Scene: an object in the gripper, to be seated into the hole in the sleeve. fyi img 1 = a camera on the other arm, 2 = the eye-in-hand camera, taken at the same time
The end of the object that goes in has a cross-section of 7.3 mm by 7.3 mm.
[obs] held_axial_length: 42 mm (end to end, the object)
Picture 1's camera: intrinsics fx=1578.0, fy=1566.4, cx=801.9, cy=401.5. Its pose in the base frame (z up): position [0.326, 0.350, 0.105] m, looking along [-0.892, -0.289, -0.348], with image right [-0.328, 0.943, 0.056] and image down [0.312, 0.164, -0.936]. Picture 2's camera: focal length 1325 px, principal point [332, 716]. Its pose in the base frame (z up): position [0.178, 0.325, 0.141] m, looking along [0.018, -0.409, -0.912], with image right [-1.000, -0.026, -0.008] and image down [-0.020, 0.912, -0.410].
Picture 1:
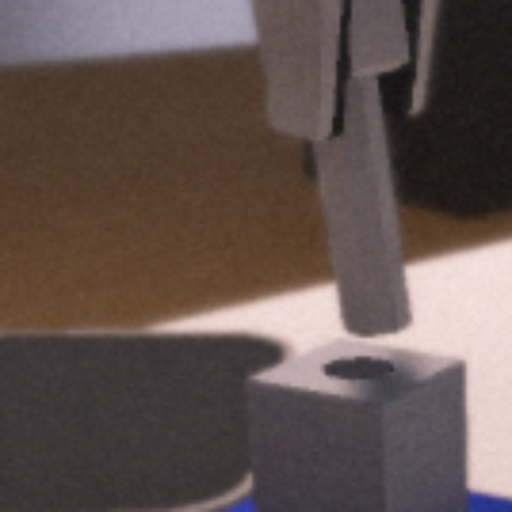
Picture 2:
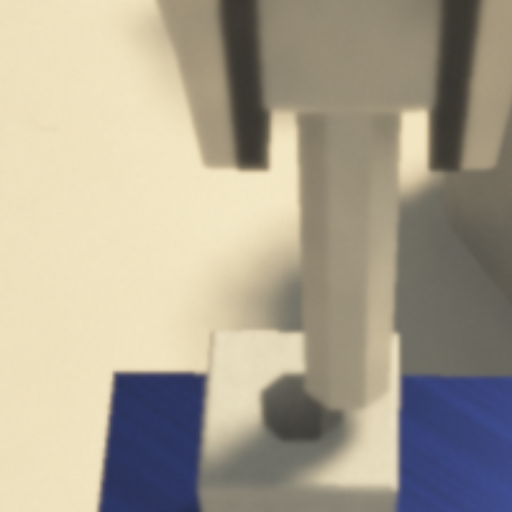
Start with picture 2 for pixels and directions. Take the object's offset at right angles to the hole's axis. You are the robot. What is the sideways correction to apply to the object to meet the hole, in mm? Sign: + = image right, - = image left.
-4 mm
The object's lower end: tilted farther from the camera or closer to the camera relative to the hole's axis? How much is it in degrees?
7.3 deg closer
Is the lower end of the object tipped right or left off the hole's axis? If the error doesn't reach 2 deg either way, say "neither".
neither
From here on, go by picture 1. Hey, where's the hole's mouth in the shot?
[358, 368]
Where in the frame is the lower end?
[378, 328]
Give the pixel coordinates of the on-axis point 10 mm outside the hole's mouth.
[354, 282]
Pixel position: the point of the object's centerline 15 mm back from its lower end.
[358, 199]
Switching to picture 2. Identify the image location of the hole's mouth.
[300, 406]
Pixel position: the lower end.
[347, 382]
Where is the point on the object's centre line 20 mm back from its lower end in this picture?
[348, 181]
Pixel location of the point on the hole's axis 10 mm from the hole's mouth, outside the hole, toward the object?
[297, 330]
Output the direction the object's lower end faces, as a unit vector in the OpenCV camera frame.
[0.01, 0.52, 0.85]
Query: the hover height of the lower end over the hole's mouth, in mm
3
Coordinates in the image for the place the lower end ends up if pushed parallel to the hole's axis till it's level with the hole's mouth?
[347, 407]
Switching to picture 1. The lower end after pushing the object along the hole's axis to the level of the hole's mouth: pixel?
[379, 357]
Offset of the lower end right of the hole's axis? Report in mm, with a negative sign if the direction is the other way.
2
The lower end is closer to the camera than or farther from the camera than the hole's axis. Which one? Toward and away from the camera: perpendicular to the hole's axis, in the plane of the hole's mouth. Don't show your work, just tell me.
farther
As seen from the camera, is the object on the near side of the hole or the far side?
far
